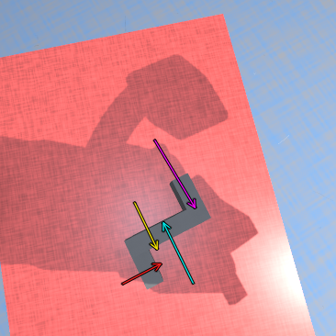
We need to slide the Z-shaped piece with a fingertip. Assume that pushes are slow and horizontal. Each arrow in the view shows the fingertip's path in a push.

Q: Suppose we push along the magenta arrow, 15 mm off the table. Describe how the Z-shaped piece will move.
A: It slides, and turns clockwise by about 35° (seen from above).

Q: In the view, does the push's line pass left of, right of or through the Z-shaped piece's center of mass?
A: Right of it

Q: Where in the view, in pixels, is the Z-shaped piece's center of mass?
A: (166, 228)

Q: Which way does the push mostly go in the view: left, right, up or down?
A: down

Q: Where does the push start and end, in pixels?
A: From (154, 140) to (194, 207)
